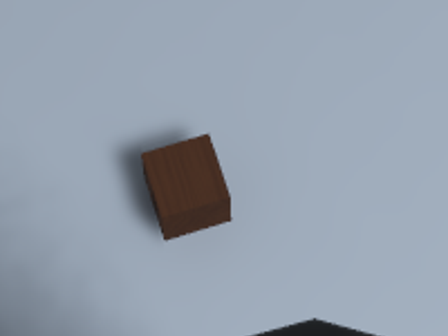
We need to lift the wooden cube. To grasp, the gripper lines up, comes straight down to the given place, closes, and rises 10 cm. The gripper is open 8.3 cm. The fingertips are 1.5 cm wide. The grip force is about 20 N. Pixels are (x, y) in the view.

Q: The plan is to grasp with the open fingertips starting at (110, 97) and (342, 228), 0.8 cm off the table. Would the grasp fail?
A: Yes.
